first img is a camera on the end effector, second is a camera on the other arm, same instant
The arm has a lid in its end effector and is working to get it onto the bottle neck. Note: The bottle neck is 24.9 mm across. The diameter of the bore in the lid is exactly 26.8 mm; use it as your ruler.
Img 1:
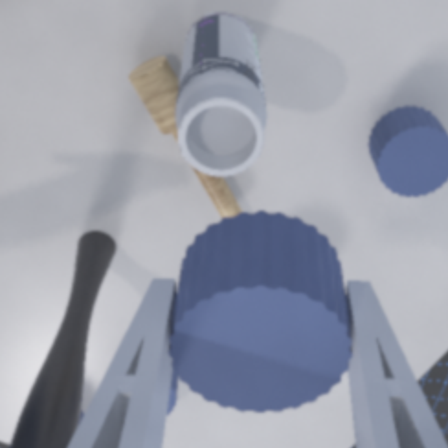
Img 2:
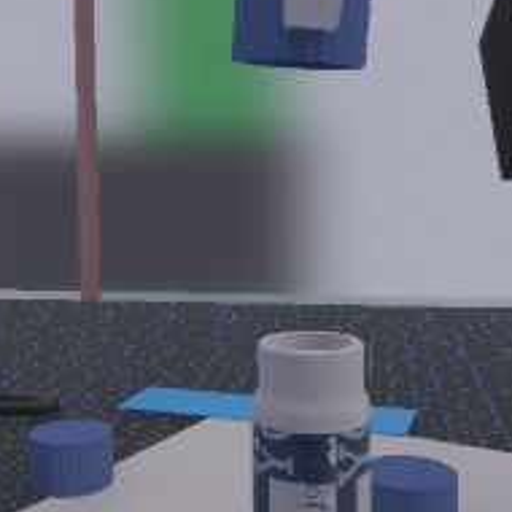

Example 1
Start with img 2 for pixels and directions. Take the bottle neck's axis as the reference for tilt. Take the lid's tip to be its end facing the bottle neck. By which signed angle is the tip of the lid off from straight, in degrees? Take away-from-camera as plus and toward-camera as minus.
+3°
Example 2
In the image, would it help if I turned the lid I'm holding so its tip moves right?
Yes
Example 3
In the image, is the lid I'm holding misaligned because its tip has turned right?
No
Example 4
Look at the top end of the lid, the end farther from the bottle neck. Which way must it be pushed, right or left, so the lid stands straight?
Left
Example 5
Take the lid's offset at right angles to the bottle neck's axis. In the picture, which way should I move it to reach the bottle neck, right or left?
right
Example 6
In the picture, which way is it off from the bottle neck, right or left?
left
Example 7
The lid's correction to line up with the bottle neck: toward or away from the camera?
Toward
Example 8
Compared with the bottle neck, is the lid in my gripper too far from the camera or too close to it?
It's too far from the camera.
